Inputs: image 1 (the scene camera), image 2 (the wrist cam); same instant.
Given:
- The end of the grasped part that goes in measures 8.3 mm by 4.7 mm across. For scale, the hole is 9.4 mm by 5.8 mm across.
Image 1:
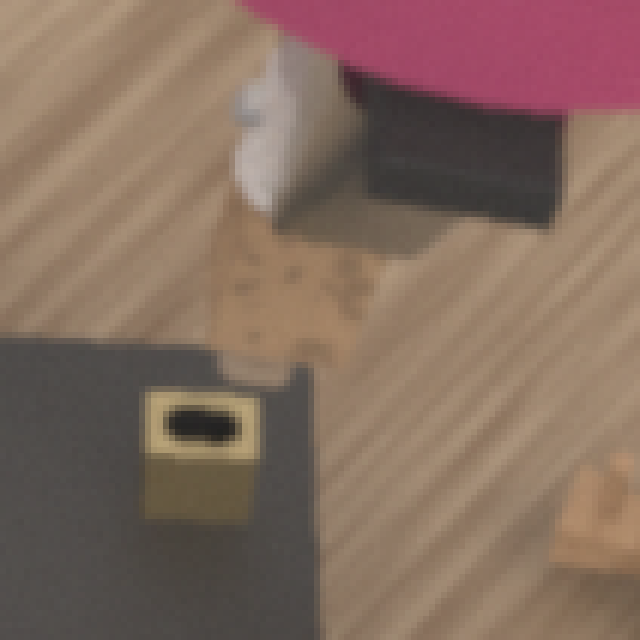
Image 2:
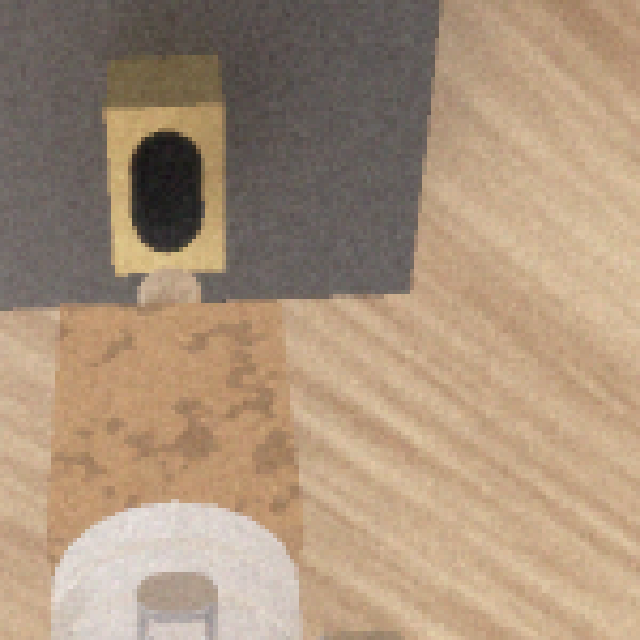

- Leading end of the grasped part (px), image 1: [253, 370]
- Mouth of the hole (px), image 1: [202, 425]
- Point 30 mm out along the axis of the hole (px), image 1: [225, 251]
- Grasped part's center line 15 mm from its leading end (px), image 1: [284, 285]
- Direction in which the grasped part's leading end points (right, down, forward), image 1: [-0.19, 0.72, 0.66]
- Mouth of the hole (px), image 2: [166, 193]
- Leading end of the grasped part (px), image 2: [169, 313]
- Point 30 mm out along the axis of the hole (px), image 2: [171, 380]
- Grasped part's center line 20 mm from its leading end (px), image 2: [173, 487]
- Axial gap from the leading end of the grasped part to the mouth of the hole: 10.2 mm
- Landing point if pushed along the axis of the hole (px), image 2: [168, 256]
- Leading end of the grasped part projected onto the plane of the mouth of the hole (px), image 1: [245, 427]
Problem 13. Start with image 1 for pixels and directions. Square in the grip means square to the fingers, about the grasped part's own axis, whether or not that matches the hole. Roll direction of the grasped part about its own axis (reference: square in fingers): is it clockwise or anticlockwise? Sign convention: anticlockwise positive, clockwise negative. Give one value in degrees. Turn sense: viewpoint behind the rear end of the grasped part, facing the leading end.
2
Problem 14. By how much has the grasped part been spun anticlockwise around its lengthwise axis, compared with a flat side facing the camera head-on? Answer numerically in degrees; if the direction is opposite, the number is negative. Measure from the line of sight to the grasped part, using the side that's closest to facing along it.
15
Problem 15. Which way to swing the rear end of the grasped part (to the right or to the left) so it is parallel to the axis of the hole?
Left
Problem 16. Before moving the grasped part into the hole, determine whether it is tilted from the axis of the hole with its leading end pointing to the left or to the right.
Left
